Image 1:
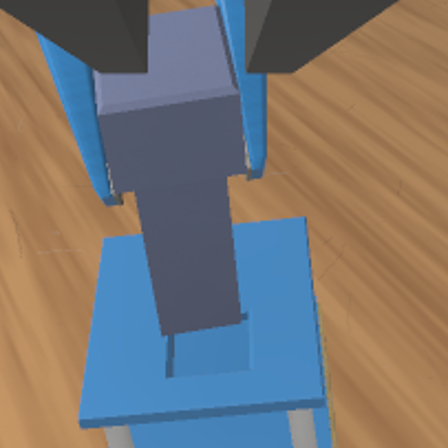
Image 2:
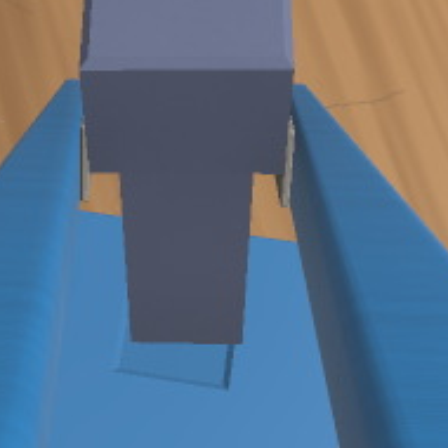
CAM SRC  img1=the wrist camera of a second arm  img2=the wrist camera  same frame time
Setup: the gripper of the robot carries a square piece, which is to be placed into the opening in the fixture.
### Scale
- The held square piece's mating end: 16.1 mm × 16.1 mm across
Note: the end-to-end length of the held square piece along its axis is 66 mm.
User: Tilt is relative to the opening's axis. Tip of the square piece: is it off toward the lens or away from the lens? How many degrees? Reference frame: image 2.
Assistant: Toward the lens, 10.4°
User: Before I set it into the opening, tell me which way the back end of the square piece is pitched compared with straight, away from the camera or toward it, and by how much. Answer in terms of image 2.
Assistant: Away from the camera by 10.4°
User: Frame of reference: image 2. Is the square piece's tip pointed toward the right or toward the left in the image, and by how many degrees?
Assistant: Toward the right, 3.2°
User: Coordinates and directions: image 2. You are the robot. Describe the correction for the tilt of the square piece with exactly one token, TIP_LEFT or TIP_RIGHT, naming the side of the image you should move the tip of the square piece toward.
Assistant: TIP_LEFT
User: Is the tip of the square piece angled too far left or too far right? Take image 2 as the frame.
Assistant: Too far right
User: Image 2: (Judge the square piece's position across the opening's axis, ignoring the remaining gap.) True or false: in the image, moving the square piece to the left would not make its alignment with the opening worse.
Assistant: True
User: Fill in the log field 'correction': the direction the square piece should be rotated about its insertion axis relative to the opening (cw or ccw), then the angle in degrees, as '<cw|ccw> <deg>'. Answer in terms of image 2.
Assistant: cw 7.2
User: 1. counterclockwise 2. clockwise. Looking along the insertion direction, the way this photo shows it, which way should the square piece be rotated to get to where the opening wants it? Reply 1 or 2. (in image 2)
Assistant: 2
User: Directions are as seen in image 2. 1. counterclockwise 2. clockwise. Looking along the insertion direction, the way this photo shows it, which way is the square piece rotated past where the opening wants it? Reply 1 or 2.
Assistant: 1
